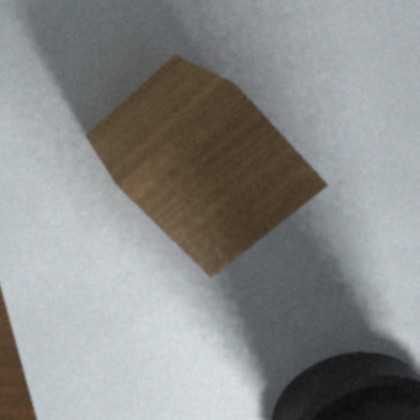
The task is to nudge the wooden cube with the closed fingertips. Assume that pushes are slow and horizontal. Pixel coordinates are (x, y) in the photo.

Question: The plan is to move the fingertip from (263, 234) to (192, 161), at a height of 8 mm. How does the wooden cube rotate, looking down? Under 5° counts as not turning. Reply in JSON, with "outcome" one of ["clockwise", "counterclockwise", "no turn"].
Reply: {"outcome": "no turn"}
